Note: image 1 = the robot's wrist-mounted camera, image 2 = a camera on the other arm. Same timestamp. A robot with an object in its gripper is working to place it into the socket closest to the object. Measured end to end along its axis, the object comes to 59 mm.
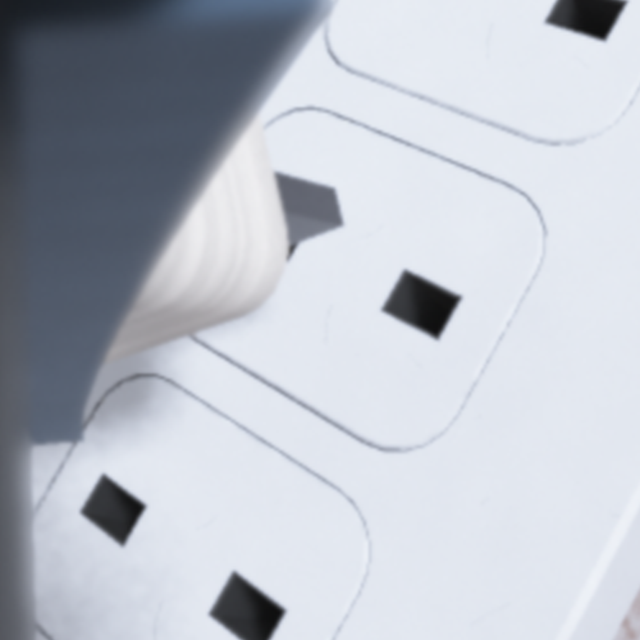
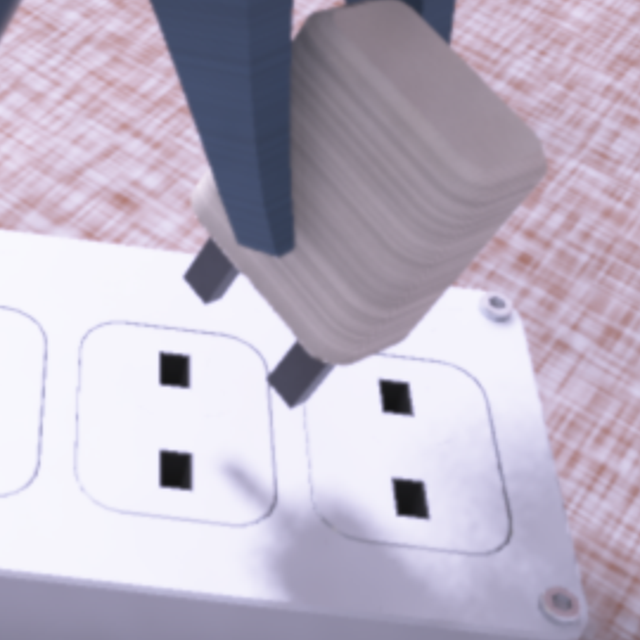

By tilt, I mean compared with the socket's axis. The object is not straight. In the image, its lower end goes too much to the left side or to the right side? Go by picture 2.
left

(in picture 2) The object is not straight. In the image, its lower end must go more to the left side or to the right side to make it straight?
right

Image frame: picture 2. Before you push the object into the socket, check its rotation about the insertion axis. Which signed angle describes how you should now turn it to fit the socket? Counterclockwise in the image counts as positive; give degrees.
-41°

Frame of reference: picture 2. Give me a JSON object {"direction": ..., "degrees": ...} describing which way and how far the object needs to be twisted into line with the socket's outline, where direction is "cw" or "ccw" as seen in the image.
{"direction": "cw", "degrees": 41}
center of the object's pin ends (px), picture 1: (227, 251)
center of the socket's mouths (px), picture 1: (344, 265)
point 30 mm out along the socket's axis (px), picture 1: (232, 170)
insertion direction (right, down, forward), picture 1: [0.46, 0.36, 0.81]
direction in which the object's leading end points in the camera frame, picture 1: [0.58, 0.12, 0.81]
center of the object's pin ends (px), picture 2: (241, 340)
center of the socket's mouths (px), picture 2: (175, 418)
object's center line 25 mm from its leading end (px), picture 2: (316, 239)
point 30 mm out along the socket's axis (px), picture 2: (209, 298)
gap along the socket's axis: 22.2 mm
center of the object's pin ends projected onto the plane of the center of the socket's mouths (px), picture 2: (214, 427)
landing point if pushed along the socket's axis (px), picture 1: (310, 311)

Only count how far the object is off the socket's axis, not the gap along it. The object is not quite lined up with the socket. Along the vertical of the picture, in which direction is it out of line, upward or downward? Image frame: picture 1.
Downward
